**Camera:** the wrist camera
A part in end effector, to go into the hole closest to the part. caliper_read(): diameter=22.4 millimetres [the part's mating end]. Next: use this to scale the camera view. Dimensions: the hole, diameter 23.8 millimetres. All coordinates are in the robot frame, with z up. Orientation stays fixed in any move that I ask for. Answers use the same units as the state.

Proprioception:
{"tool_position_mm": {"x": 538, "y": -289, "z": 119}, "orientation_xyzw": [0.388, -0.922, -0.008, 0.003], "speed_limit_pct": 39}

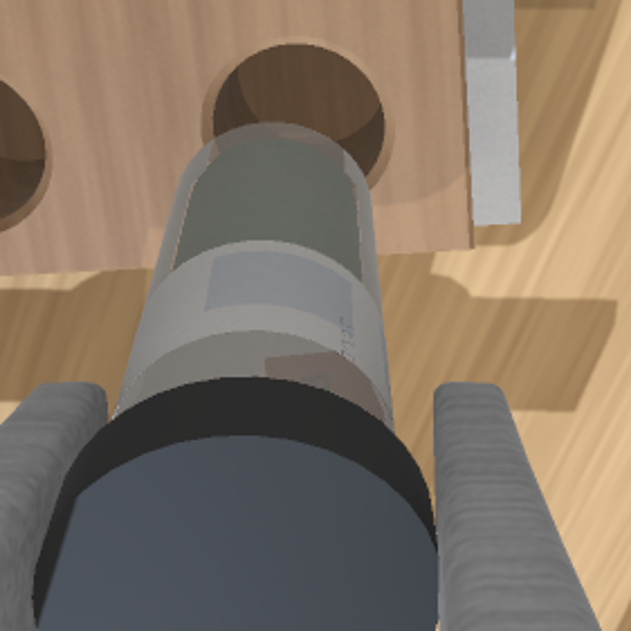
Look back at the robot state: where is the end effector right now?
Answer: {"x": 538, "y": -289, "z": 119}
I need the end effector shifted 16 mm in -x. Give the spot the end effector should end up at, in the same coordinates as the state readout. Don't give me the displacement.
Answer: {"x": 522, "y": -289, "z": 119}
